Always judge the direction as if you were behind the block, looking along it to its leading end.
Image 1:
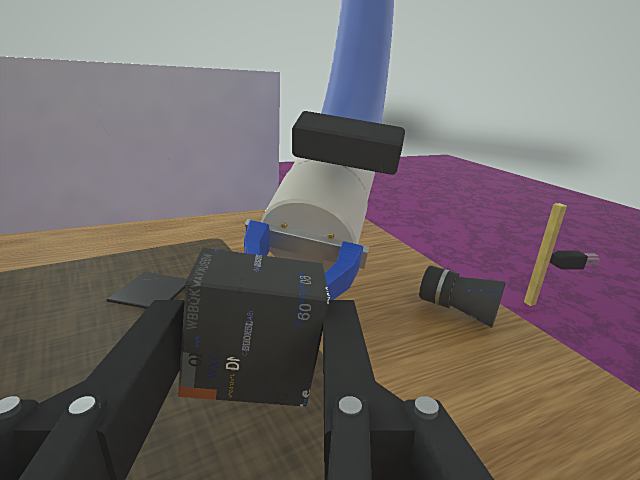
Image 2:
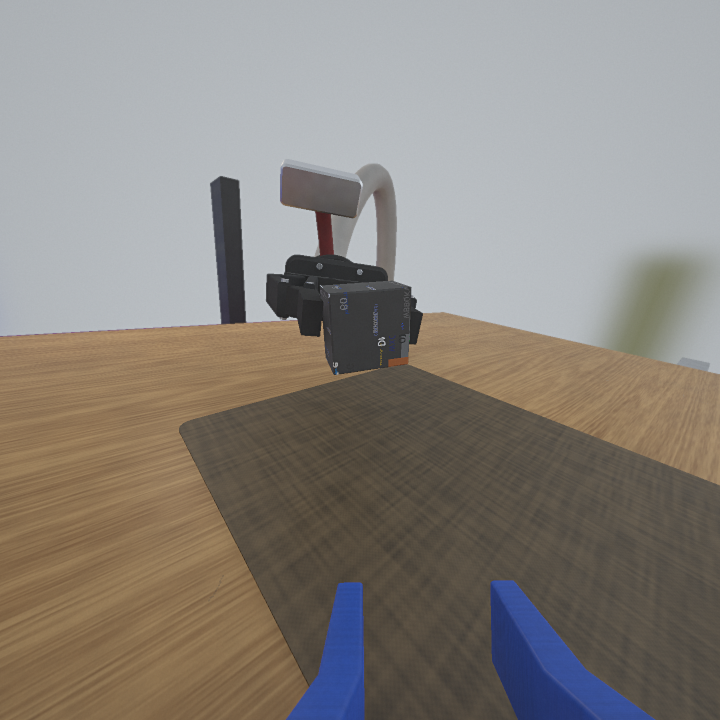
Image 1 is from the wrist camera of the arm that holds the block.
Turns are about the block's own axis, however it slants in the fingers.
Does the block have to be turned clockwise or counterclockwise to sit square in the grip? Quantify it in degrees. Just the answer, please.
counterclockwise, 10°

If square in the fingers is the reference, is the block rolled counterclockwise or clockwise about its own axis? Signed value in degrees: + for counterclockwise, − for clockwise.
-10
